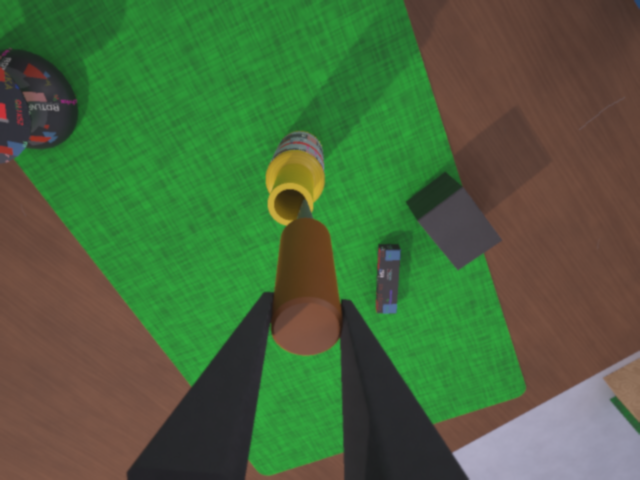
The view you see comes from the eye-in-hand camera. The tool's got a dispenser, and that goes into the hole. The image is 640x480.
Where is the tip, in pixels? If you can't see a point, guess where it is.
(305, 201)
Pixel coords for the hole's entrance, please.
(290, 204)
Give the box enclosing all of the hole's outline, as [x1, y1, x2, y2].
[273, 188, 307, 220]
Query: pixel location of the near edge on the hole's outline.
(292, 189)
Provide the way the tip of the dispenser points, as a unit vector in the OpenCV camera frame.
[-0.04, -0.44, 0.90]
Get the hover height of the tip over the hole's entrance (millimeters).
13 mm
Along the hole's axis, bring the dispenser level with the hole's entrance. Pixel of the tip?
(305, 192)
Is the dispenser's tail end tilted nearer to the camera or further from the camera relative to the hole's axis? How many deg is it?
further, 1°
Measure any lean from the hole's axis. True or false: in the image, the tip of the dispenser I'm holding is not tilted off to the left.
False
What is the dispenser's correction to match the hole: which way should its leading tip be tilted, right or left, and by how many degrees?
Right, 2 degrees
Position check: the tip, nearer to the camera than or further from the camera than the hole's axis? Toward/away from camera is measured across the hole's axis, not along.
nearer
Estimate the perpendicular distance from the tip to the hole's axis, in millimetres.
10 mm
